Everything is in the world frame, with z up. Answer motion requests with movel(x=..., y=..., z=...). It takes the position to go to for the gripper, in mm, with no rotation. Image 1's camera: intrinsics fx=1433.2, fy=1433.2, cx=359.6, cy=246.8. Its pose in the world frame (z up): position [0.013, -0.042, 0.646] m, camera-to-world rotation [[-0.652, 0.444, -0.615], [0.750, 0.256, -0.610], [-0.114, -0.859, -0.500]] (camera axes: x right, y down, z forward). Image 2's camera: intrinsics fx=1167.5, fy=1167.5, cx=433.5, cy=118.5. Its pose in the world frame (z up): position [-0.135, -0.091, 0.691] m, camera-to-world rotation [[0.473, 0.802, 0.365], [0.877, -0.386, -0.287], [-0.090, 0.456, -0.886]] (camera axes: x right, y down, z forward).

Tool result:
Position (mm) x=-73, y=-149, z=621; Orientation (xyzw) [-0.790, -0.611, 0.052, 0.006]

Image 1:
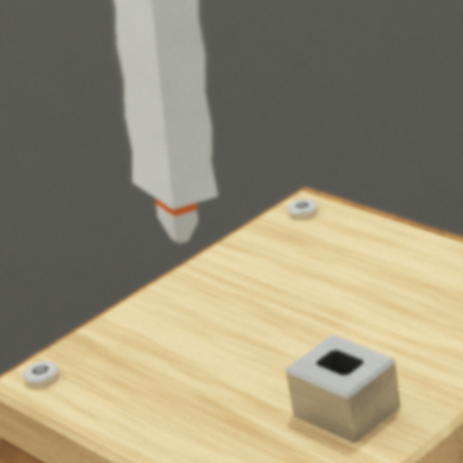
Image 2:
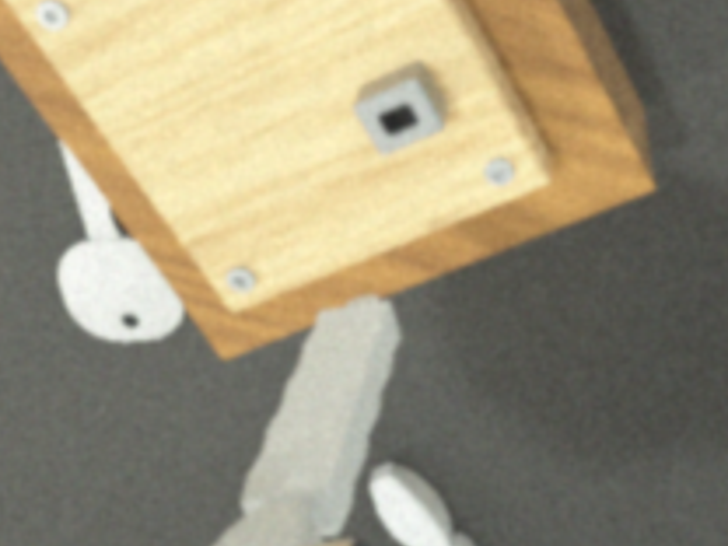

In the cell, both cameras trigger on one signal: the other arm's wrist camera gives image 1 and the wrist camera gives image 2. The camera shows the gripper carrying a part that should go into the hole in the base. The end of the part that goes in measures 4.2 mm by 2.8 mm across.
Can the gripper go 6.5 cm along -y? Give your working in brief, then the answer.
Now at x=-73, y=-149, z=621
Move by x=0, y=-65, z=0
x: -73 + 0 = -73
y: -149 - 65 = -214
z: 621 + 0 = 621
=> movel(x=-73, y=-214, z=621)
